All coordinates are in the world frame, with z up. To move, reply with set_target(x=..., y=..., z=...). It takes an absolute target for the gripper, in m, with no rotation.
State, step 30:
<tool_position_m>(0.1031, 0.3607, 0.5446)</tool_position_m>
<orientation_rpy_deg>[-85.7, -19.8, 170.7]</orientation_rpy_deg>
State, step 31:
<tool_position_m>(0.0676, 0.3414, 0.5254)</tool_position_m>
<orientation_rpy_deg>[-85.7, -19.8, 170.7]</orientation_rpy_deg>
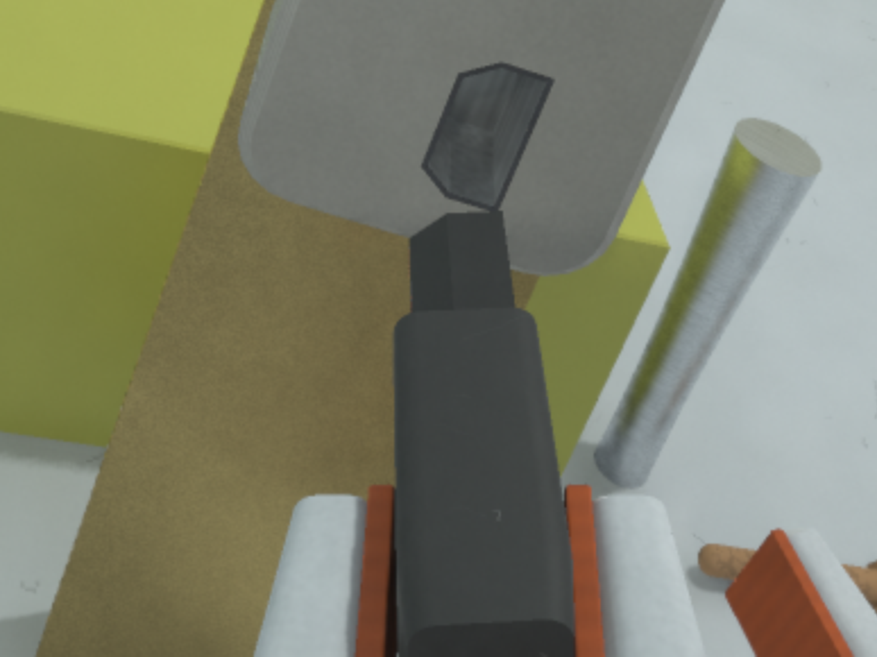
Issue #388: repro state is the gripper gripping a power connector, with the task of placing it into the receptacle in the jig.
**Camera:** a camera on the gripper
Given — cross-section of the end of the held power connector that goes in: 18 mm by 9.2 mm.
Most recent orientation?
[-85.7, -19.8, 170.7]
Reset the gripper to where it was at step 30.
set_target(x=0.1031, y=0.3607, z=0.5446)
